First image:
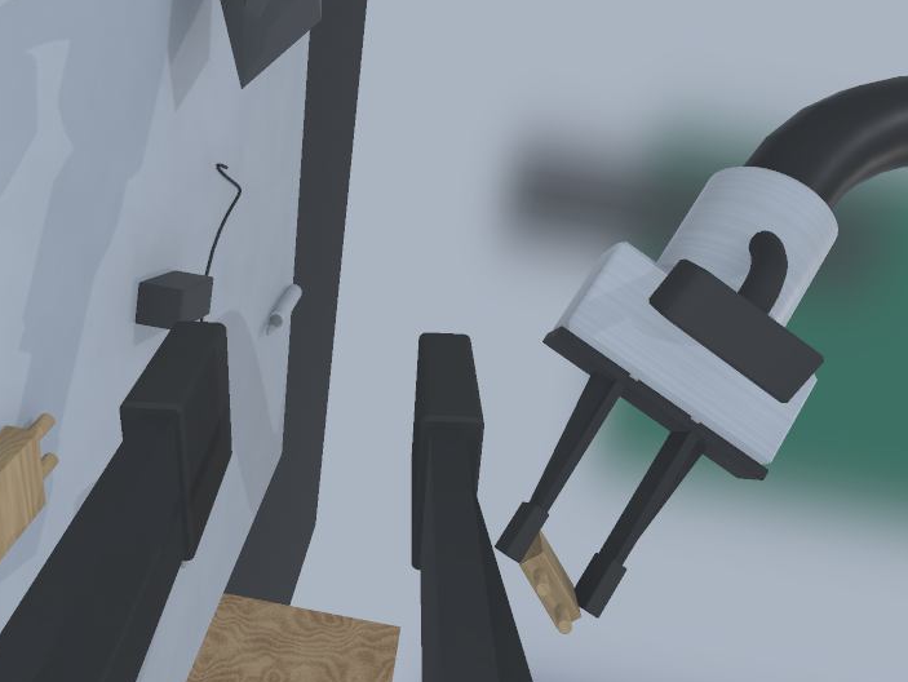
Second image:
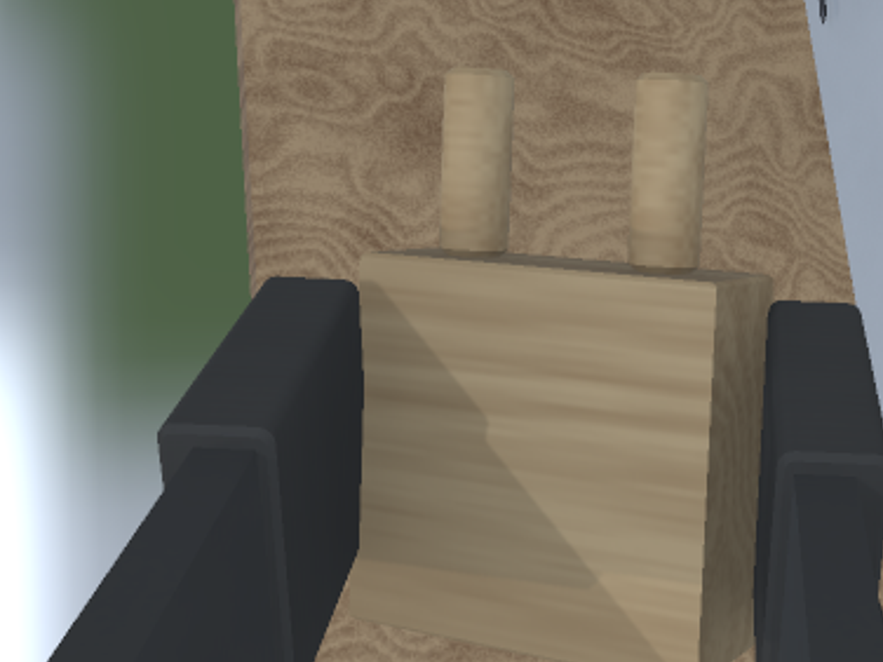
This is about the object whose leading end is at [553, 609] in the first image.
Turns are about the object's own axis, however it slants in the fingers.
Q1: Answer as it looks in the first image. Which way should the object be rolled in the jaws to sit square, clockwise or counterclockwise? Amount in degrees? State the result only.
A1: Counterclockwise, 25°

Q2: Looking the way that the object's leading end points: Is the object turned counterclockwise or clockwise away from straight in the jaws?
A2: Counterclockwise
